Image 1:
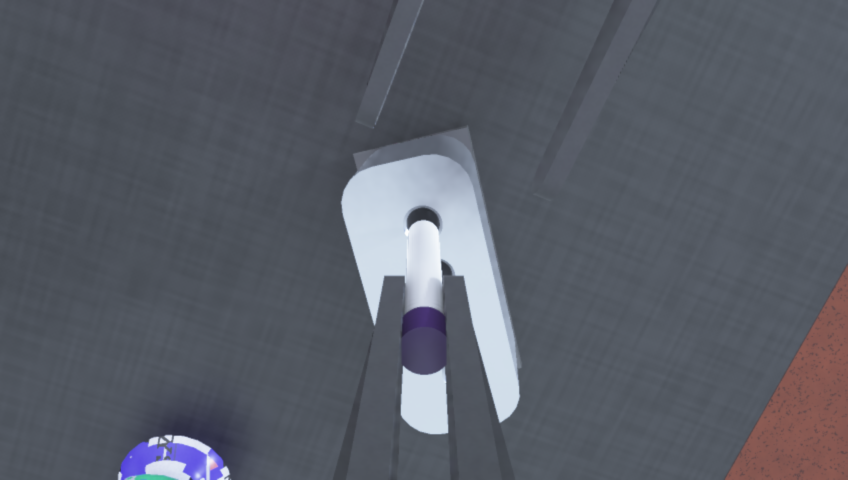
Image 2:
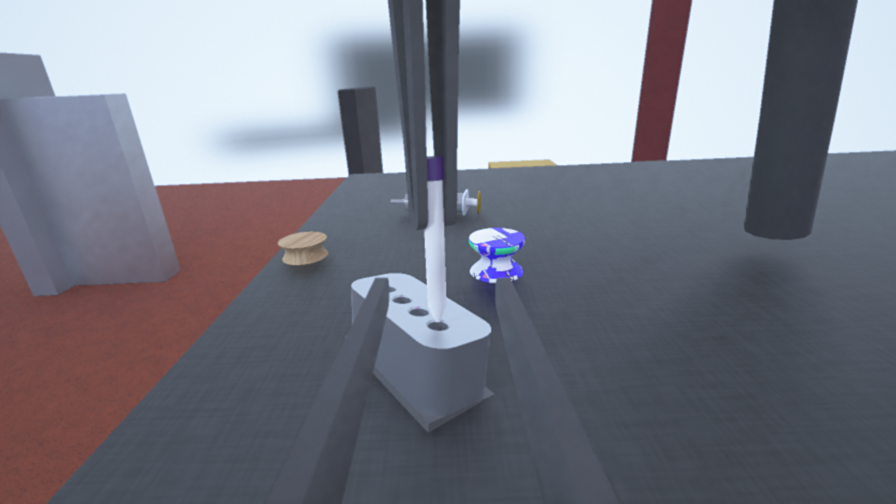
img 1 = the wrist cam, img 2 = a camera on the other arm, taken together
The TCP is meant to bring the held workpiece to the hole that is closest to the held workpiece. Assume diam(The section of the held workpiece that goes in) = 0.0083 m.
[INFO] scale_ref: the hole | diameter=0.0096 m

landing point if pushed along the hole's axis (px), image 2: (437, 324)
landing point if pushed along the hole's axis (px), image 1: (423, 224)
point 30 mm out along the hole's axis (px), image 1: (412, 258)
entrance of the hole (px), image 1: (422, 224)
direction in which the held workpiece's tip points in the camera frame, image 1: [0.00, -0.33, 0.94]
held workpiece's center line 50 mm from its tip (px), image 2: (433, 213)
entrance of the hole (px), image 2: (438, 324)
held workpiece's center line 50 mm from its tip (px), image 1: (423, 299)
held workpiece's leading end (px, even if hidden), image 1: (423, 226)
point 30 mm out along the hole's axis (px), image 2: (442, 263)
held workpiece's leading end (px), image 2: (437, 321)
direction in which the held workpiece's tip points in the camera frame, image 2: [0.03, 0.95, 0.32]

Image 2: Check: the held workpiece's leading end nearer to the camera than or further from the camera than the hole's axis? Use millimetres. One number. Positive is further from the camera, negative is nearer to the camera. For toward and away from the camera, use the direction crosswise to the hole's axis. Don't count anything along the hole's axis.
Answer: -0.2
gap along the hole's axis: 2.0 mm

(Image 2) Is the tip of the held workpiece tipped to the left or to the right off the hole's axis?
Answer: right

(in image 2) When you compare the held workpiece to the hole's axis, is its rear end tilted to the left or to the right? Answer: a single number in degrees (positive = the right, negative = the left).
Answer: -5

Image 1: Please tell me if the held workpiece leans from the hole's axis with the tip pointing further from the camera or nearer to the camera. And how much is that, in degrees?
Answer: nearer, 1°
